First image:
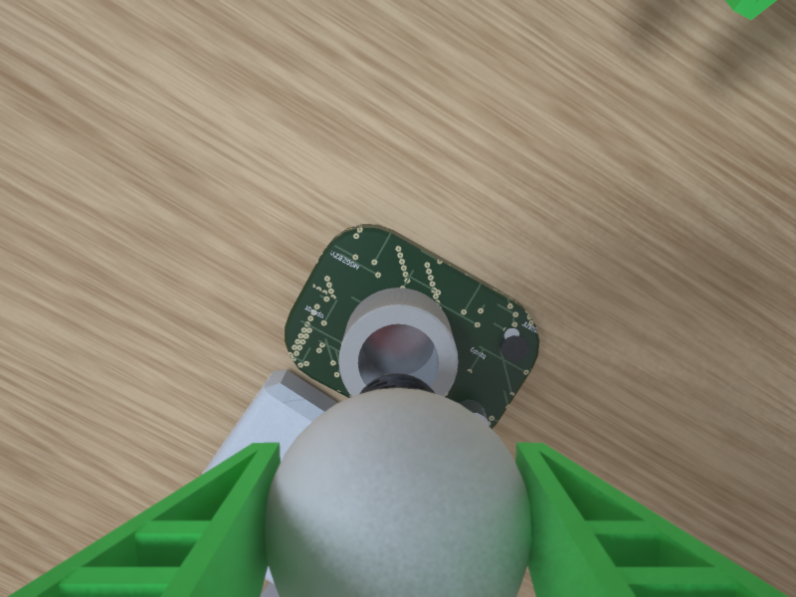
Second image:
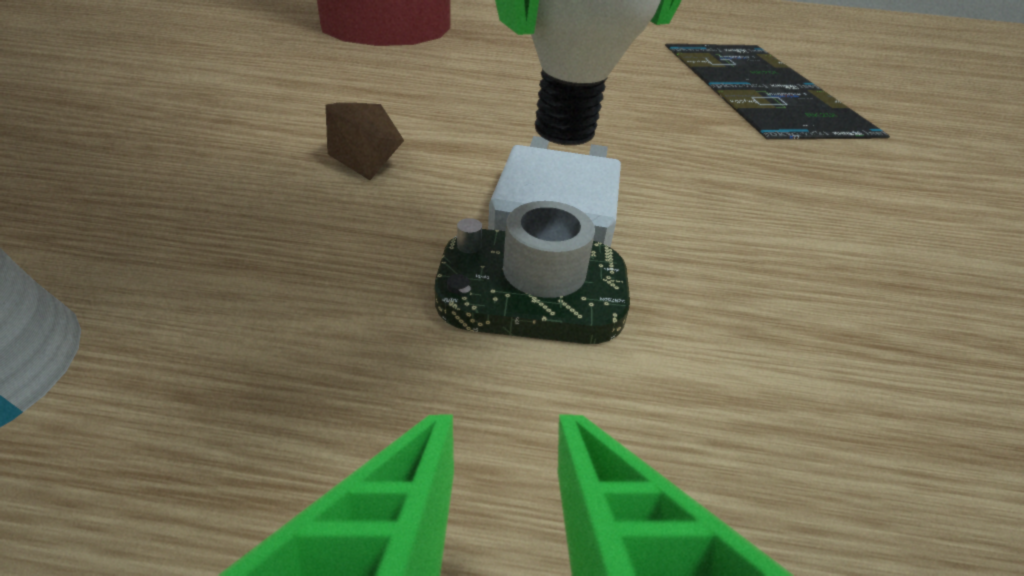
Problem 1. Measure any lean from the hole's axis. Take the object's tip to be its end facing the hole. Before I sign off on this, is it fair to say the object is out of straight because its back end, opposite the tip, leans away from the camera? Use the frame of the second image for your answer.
No
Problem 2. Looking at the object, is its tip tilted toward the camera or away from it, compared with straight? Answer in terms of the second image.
away
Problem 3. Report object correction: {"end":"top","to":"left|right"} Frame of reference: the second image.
{"end":"top","to":"left"}
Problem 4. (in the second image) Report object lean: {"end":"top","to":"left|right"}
{"end":"top","to":"right"}
